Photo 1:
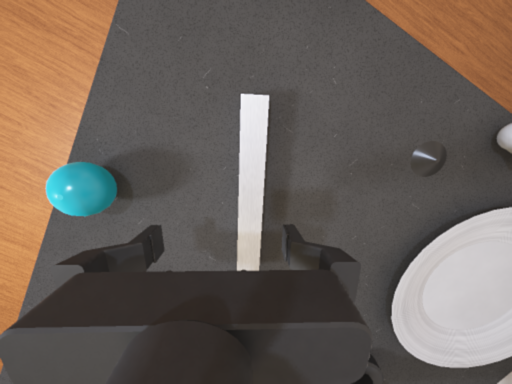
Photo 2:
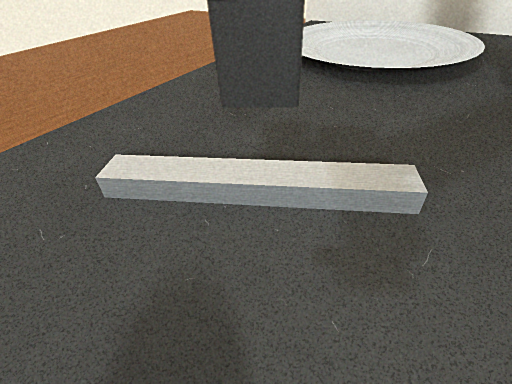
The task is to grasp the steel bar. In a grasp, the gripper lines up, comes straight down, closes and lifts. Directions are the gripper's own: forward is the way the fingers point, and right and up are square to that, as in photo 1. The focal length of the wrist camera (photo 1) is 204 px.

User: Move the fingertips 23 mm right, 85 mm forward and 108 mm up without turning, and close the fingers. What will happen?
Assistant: It swings in the fingers, since they grip too far from its center of mass.

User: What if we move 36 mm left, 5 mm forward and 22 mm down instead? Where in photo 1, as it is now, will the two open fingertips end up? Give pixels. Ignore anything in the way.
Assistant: [122, 260] and [234, 259]

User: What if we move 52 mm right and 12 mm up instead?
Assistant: [234, 223] and [354, 222]

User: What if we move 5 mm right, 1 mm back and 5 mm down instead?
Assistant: [170, 245] and [288, 244]

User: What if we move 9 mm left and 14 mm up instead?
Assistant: [148, 220] and [270, 220]

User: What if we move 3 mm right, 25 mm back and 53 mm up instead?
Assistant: [139, 173] and [298, 173]

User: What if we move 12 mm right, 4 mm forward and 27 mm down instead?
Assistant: [184, 265] and [294, 264]

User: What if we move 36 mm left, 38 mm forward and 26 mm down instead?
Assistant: [144, 243] and [237, 242]

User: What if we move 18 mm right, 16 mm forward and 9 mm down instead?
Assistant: [195, 238] and [300, 237]
